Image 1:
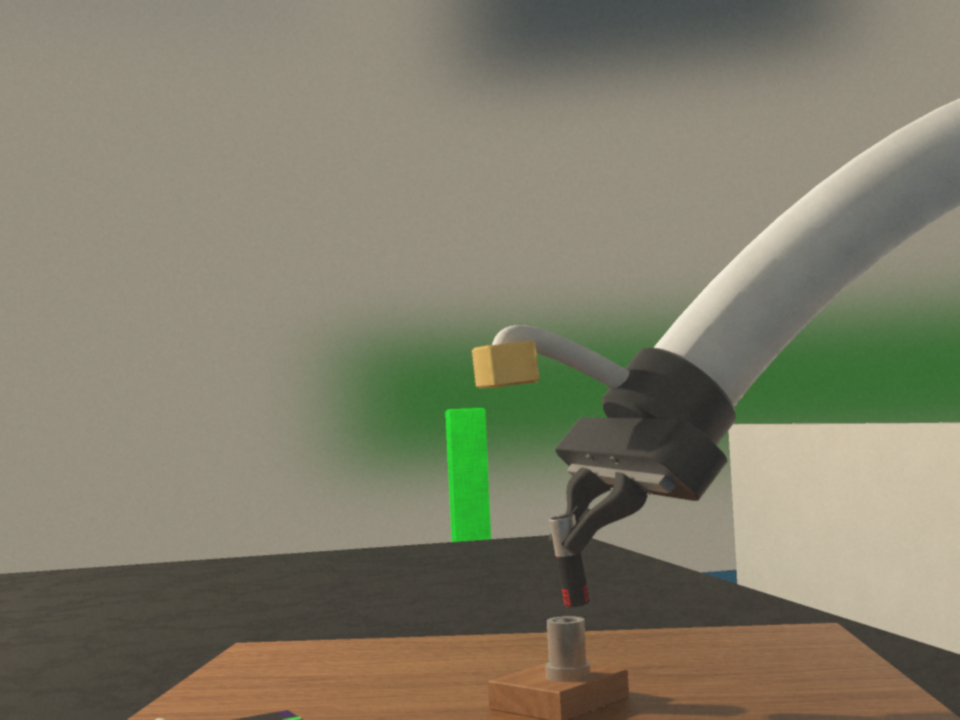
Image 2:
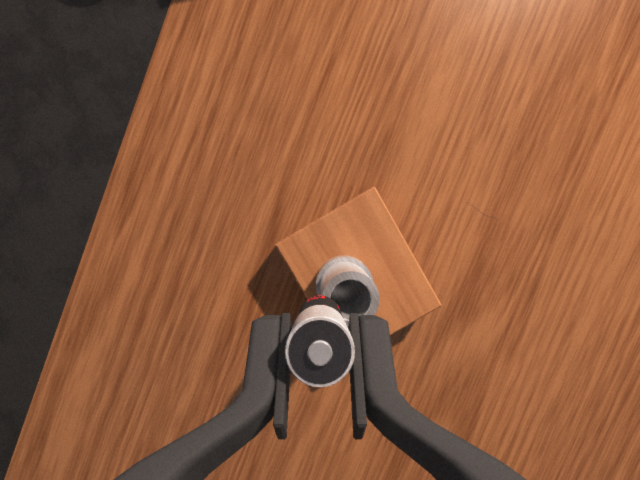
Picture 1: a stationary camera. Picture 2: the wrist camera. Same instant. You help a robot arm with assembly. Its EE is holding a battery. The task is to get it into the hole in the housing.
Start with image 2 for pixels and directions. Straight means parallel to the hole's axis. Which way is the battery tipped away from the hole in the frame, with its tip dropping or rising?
dropping

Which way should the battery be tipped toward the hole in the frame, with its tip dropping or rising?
rising

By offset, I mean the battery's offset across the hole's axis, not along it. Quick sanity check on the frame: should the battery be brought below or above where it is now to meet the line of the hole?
Above

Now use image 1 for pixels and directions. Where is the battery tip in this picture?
(577, 604)

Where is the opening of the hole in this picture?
(565, 619)

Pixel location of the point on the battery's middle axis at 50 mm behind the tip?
(561, 516)

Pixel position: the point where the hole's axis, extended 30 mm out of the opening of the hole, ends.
(562, 567)

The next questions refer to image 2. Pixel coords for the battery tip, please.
(320, 316)

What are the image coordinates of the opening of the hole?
(350, 299)

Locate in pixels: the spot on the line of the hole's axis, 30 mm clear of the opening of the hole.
(361, 325)

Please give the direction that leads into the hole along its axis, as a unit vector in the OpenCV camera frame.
[-0.02, -0.08, 1.00]

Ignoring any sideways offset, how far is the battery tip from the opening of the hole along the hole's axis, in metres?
0.0103 m

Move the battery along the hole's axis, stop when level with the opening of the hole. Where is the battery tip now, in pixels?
(319, 308)

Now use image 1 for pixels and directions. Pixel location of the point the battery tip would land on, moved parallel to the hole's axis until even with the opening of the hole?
(578, 622)

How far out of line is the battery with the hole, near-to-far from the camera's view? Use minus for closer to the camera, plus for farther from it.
-9.6 mm

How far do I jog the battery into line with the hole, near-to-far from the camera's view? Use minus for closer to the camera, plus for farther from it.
+9.6 mm
